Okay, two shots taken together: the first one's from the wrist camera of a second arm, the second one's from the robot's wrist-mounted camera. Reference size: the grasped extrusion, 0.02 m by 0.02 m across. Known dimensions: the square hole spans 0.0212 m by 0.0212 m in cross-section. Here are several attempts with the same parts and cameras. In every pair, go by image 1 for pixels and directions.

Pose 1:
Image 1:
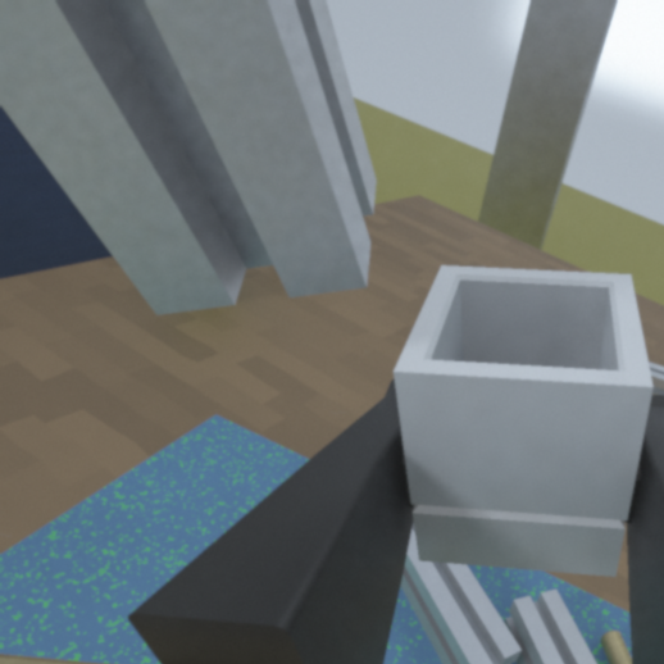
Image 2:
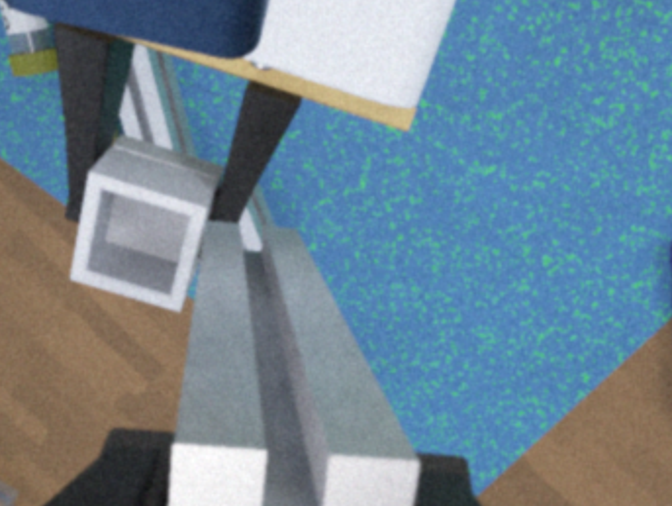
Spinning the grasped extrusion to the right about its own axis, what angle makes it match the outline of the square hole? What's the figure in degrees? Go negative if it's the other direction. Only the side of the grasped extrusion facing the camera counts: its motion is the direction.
-11
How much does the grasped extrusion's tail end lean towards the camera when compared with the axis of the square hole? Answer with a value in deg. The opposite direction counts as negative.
12
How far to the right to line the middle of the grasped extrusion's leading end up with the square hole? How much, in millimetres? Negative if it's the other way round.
28
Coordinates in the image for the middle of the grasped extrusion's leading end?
(278, 240)
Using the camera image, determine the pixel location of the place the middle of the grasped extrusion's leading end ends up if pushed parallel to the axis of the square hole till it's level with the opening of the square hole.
(301, 334)

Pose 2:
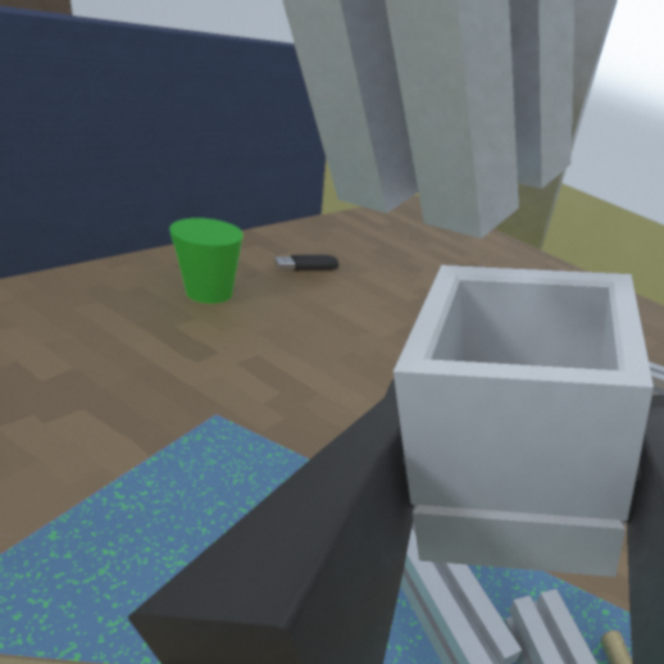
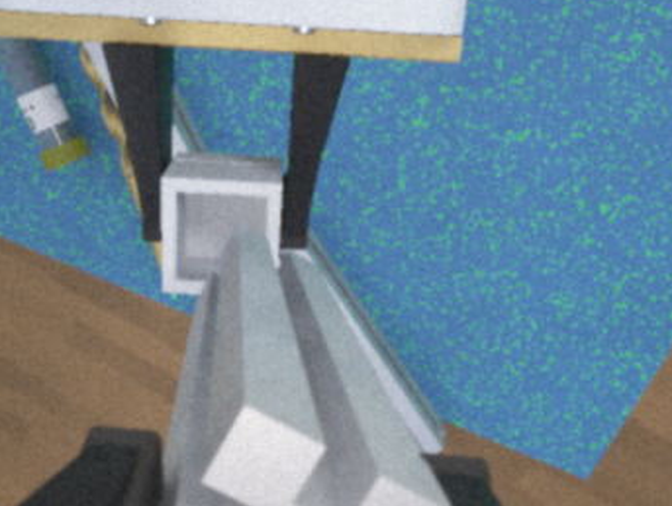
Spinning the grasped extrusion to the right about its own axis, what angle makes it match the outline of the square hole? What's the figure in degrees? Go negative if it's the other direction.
27
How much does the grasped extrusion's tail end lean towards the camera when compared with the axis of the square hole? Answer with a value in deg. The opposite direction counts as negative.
8
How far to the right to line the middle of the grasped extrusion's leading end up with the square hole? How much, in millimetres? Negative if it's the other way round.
9
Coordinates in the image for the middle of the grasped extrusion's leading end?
(458, 181)
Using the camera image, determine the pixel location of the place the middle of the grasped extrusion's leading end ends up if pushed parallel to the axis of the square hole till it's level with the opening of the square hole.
(462, 293)

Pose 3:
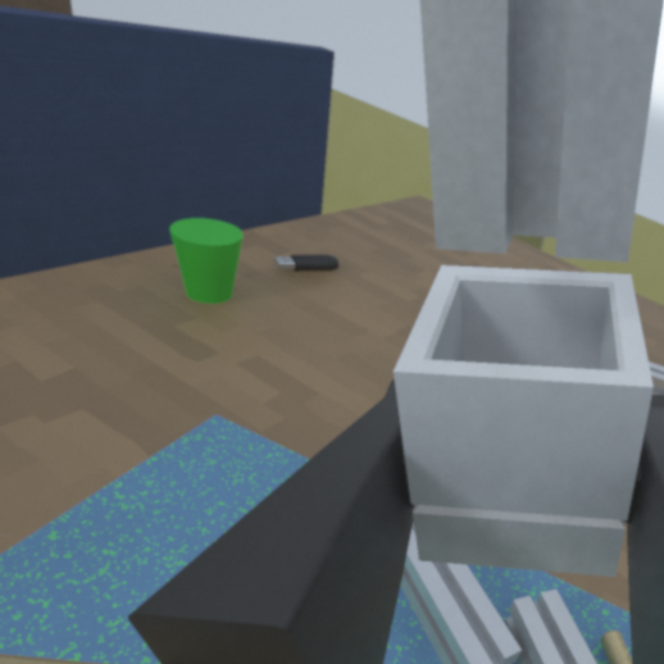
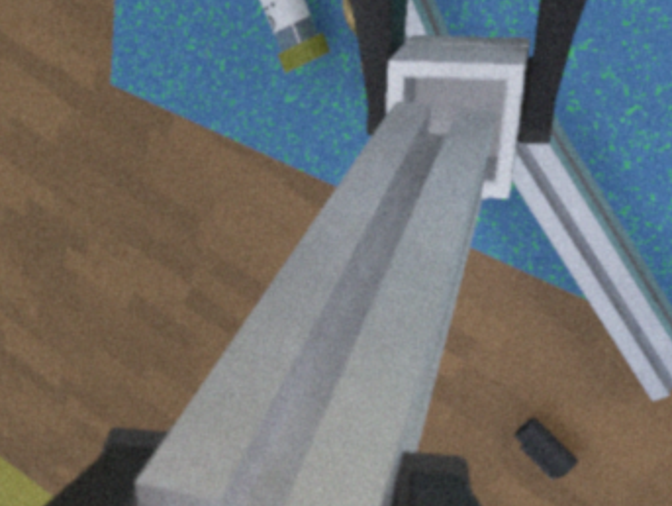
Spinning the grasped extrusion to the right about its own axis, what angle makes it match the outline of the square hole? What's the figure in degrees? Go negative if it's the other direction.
3
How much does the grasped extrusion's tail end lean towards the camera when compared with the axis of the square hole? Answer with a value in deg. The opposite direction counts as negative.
-1
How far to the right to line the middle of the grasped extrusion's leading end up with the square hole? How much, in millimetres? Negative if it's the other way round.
-1
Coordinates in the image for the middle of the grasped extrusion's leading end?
(540, 223)
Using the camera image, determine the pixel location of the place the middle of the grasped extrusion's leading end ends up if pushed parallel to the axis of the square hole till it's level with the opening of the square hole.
(536, 308)
